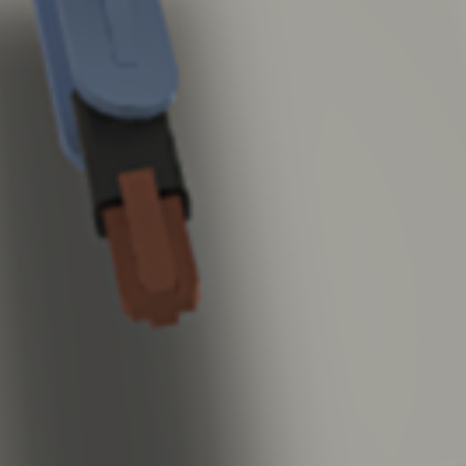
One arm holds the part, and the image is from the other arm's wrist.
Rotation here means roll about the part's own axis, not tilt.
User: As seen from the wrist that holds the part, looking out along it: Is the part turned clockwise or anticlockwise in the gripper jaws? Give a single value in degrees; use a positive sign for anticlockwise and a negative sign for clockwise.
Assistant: -16
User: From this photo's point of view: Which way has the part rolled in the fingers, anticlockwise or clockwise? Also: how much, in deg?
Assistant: Anticlockwise, 16°
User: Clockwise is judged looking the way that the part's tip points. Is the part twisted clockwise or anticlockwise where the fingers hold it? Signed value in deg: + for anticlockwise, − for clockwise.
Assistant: -16
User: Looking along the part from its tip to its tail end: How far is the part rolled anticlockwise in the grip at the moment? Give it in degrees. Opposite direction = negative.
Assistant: 16
